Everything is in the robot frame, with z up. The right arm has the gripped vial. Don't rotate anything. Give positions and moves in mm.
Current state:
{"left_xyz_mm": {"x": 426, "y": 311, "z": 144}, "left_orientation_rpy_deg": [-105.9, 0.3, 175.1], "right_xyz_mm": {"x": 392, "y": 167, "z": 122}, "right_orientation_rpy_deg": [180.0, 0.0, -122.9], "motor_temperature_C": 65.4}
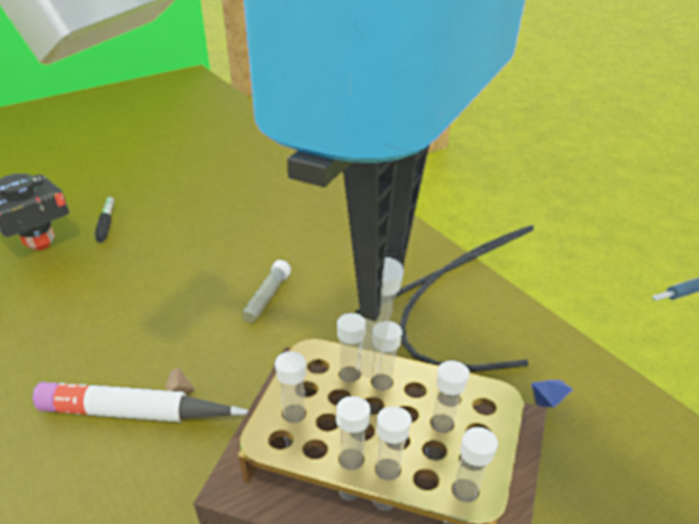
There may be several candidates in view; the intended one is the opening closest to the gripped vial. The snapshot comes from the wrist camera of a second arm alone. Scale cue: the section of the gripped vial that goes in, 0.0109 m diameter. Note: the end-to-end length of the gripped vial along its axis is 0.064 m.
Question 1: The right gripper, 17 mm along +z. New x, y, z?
{"x": 392, "y": 167, "z": 139}
